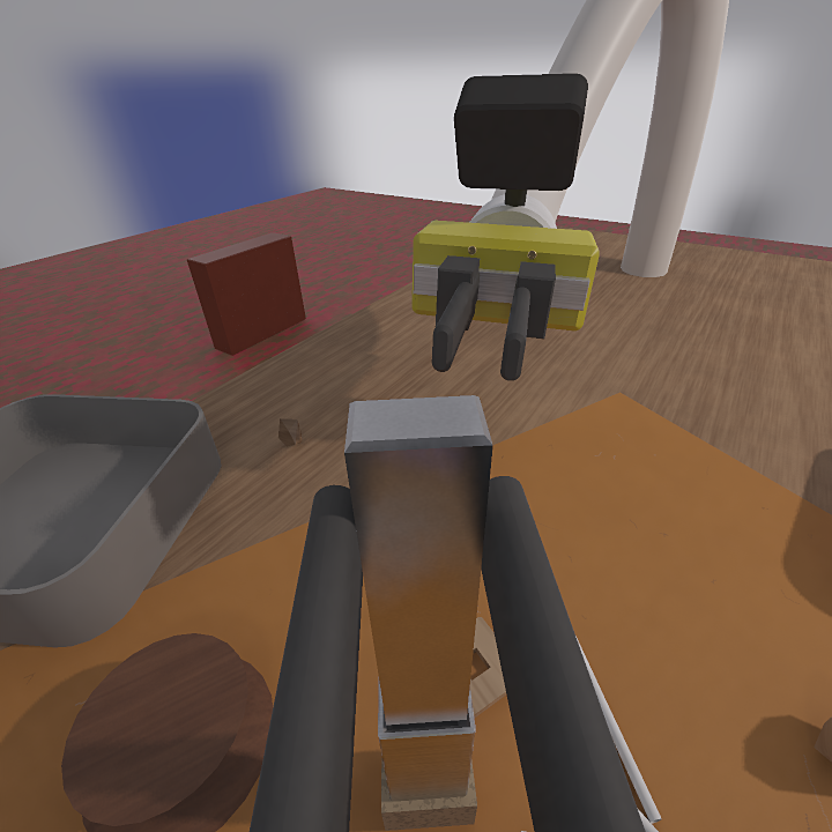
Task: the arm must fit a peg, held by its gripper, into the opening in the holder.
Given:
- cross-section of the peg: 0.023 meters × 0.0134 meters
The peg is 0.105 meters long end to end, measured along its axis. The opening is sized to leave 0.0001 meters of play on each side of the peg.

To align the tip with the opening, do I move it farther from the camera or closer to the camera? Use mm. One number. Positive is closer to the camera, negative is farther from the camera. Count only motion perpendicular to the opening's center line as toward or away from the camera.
0

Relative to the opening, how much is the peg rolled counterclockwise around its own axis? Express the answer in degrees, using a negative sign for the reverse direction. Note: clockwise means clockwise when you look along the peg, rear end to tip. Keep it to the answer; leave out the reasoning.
0

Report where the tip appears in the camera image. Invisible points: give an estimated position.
(424, 698)

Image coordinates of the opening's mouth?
(425, 700)

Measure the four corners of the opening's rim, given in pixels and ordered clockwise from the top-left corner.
(386, 679), (460, 674), (466, 723), (386, 728)

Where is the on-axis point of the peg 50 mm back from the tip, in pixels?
(422, 604)

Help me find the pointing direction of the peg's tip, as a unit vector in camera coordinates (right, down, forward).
[0.02, 0.80, 0.59]

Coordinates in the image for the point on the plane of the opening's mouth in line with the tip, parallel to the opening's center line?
(425, 700)

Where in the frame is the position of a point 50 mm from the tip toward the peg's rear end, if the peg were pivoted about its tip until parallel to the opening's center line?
(422, 604)

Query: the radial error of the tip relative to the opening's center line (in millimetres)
0 mm
